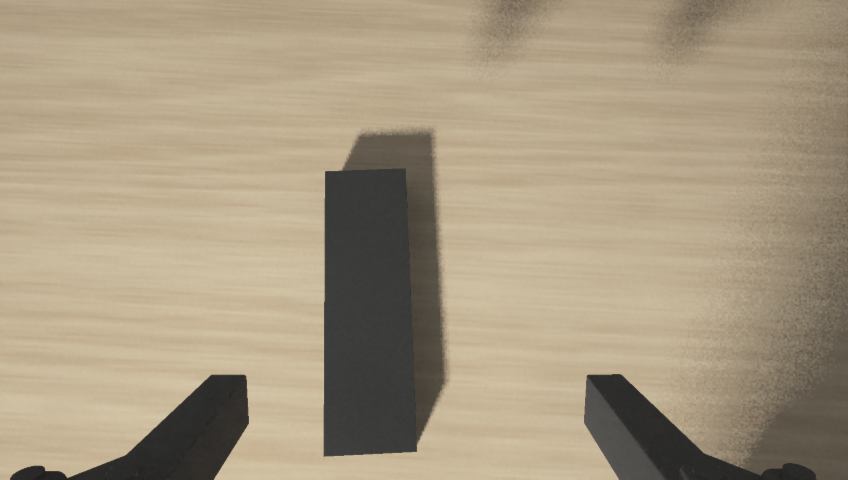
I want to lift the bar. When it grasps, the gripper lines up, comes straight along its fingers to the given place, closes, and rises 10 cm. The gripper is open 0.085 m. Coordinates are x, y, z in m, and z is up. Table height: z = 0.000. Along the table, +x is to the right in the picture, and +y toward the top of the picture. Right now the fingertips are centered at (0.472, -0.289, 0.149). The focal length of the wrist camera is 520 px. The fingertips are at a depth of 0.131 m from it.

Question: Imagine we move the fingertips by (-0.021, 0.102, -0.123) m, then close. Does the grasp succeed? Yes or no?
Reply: Yes

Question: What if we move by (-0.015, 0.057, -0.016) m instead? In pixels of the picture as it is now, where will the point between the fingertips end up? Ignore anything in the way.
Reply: (370, 207)

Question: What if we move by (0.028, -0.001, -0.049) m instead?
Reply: (497, 400)
